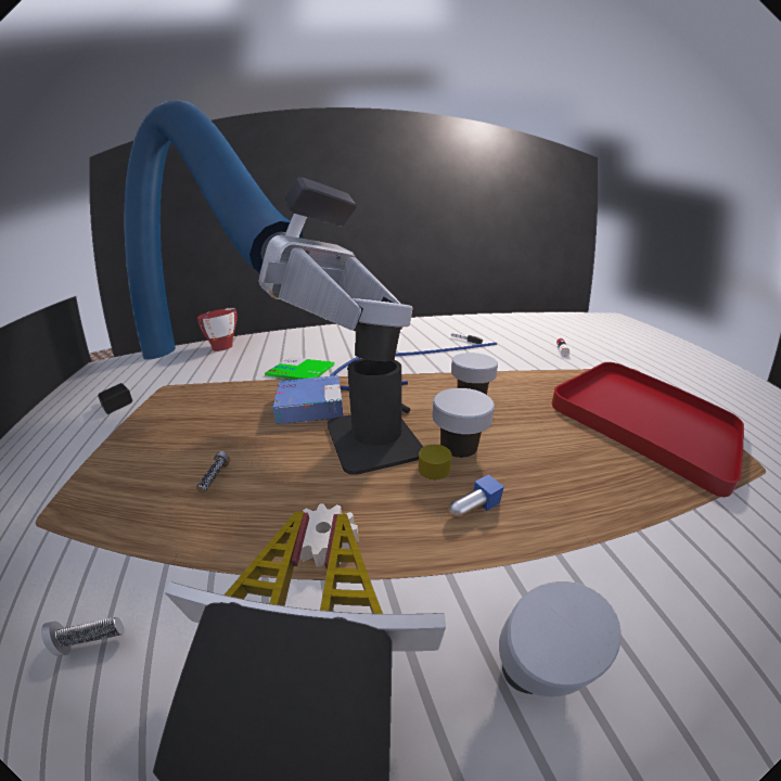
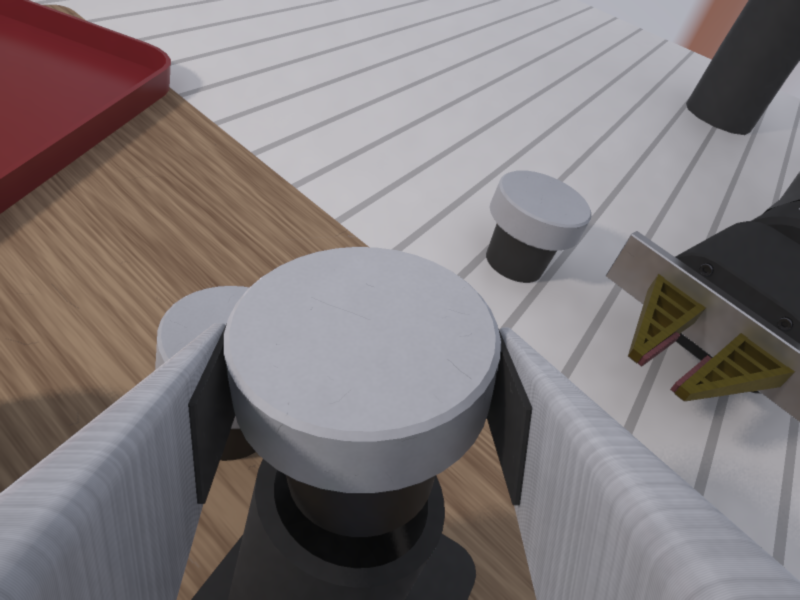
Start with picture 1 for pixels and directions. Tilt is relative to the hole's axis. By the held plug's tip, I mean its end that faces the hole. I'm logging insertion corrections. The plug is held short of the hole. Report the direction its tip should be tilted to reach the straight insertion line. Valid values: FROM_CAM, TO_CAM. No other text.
FROM_CAM

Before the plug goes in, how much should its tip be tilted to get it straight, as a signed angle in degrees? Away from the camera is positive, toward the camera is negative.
+9°

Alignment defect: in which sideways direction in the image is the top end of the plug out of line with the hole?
Right

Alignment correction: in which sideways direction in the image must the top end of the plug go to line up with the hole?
Left

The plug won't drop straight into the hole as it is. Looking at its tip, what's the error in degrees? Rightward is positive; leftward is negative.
-9°
